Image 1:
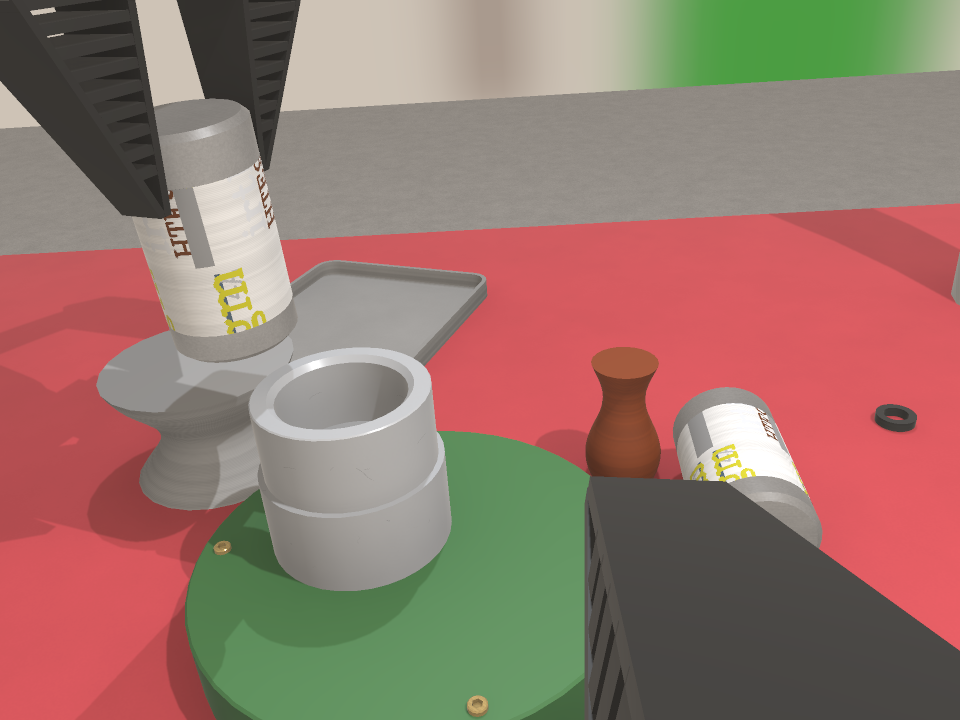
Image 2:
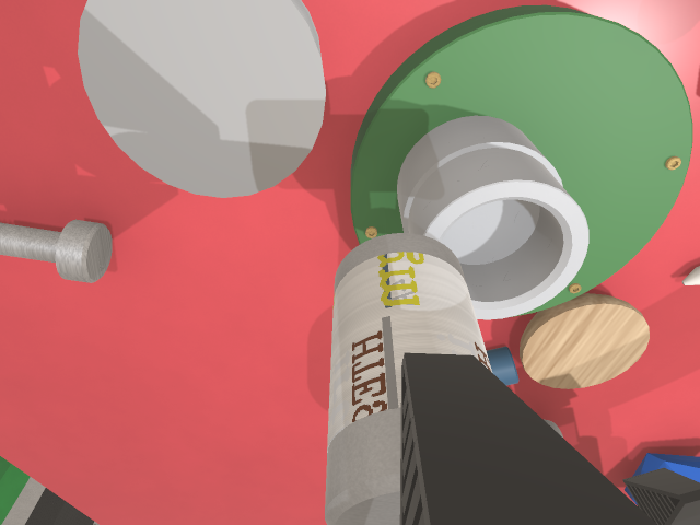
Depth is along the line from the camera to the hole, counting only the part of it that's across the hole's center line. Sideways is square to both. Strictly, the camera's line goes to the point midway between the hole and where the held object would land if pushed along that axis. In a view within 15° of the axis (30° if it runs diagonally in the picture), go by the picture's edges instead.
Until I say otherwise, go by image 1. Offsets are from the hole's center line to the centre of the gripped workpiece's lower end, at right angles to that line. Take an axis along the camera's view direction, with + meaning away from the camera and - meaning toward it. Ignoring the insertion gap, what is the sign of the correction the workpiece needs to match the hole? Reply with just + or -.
-
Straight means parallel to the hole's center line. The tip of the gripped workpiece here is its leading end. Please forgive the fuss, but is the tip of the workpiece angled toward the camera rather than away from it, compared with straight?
No
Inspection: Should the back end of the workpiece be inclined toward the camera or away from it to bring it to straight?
The back end should be inclined 4° away from the camera.
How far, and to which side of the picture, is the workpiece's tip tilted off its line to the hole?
2° to the right
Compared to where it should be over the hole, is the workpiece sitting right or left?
left
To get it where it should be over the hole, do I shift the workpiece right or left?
right
